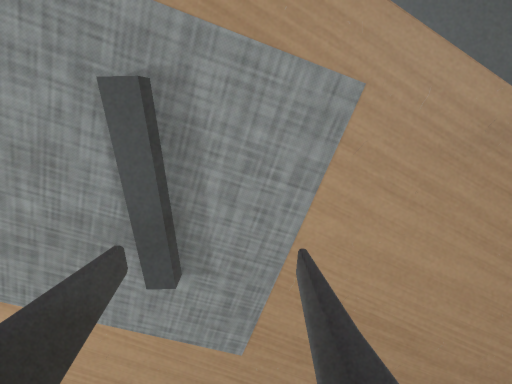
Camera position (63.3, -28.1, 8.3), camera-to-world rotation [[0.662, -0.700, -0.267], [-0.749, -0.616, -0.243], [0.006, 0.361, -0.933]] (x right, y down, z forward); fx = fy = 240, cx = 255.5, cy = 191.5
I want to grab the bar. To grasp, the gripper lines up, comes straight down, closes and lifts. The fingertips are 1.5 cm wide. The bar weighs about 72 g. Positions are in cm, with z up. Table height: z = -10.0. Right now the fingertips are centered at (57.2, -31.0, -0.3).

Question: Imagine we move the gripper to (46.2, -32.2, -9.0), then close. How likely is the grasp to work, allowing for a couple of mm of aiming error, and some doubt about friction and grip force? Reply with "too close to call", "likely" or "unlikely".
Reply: likely

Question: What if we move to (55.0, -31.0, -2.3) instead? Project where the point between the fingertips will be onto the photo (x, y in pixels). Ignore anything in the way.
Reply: (193, 261)

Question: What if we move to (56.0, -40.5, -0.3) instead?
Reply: (338, 368)

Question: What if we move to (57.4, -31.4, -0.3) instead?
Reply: (222, 261)

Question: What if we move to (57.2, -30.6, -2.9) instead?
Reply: (213, 224)

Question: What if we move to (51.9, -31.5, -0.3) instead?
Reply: (154, 330)

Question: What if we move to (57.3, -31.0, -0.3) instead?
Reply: (213, 258)

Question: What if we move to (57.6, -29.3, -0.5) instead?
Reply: (186, 227)
